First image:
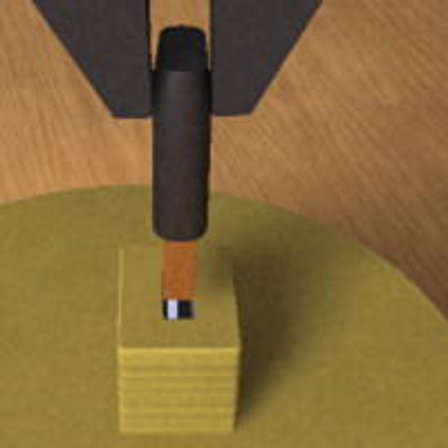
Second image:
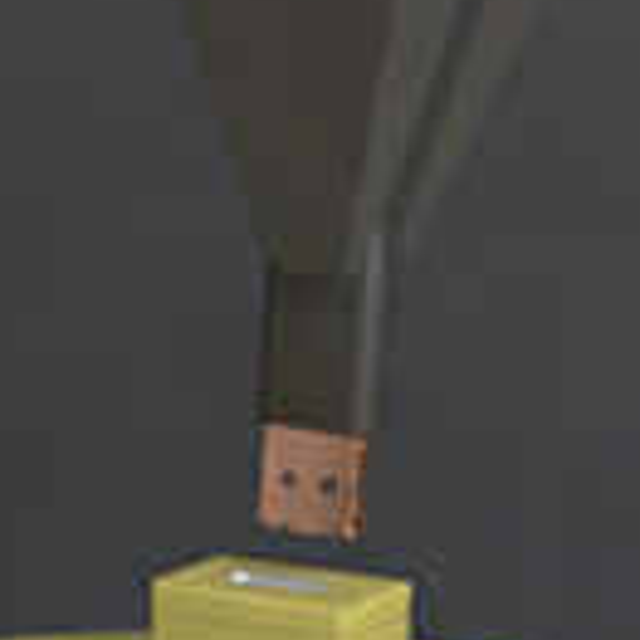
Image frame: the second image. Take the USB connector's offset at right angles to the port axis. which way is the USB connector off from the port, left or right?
right
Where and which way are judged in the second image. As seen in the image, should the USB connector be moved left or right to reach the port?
Left
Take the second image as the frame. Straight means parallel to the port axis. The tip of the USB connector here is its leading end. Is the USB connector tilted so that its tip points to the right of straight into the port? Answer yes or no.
no
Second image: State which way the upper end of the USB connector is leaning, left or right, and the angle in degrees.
Right, 2 degrees
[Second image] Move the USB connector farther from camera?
Yes
